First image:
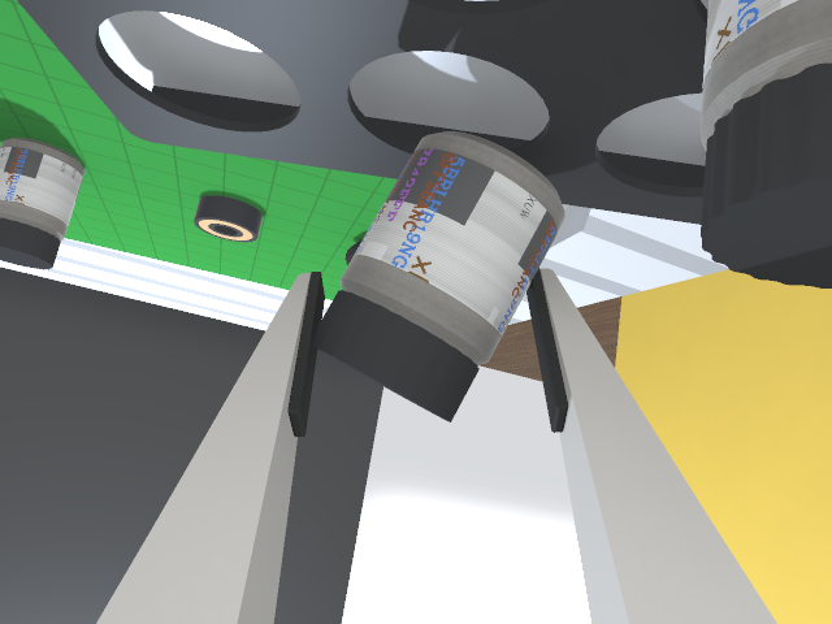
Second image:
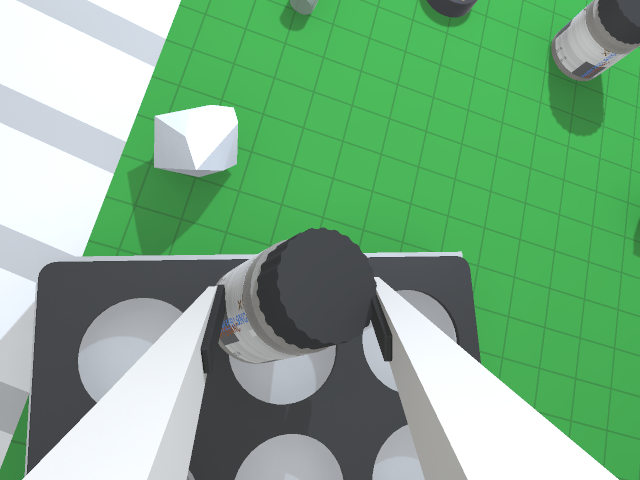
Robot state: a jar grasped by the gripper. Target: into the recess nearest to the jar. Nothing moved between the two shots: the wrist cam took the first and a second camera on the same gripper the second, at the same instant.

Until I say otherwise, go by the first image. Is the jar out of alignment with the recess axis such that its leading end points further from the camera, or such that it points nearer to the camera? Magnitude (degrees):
5° nearer

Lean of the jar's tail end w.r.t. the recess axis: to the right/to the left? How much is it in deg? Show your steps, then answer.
Leading end at (494, 175)
30 mm back along its center line: (425, 300)
If it were straight, that would be at (474, 313)
The difference has a component of 50.2 px to the left
At about 5.01 px/mm, that's 50.2 / 5.01 = 10.0 mm
Its tail end leans asin(10.0 / 30) = 19° that way, so its leading end points to the right
=> 19° left

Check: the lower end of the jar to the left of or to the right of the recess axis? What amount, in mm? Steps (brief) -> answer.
Leading end at (494, 175), recess at (447, 115)
Gap along the axis ≈ 5.3 mm
Pushed straight in, it lands at (498, 152)
Its miss has a component of 56.3 px to the right
Scale that way ≈ 4.96 px/mm
Offset = 56.3 / 4.96 = 11.4 mm
=> 11.4 mm right

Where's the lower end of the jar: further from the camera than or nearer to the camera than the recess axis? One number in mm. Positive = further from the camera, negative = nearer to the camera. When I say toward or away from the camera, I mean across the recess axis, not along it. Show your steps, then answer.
Leading end at (494, 175), recess at (447, 115)
Gap along the axis ≈ 5.3 mm
Pushed straight in, it lands at (498, 152)
Its miss has a component of 29.5 px further from the camera
Scale that way ≈ 2.52 px/mm
Offset = 29.5 / 2.52 = 11.7 mm
=> 11.7

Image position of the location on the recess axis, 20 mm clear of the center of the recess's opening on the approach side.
(430, 210)

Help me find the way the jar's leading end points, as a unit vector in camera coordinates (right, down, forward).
[0.48, -0.87, 0.13]

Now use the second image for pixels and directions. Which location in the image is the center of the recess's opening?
(284, 347)

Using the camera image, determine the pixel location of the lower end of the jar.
(253, 314)

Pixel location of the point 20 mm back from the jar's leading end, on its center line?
(279, 303)

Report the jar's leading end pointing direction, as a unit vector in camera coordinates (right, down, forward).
[-0.53, 0.28, 0.80]

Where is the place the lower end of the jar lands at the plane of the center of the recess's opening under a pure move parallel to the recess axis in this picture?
(251, 315)

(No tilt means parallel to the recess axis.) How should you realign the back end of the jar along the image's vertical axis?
Tilt it down
